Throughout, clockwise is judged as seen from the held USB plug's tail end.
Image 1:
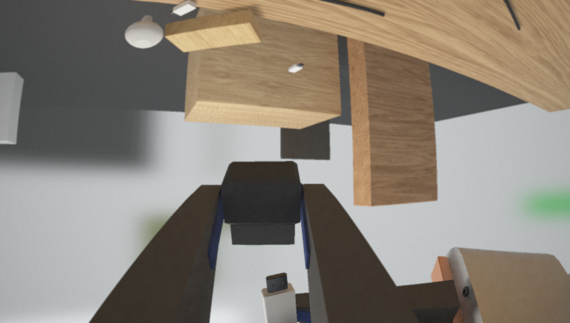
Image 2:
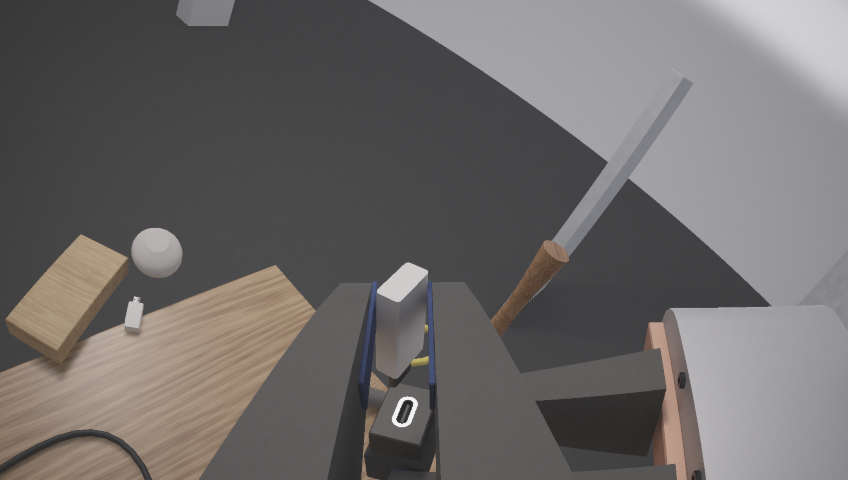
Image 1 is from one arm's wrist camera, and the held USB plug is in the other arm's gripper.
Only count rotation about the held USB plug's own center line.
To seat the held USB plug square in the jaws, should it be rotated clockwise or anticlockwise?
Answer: Anticlockwise
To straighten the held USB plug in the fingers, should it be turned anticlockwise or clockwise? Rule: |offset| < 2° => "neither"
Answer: Anticlockwise
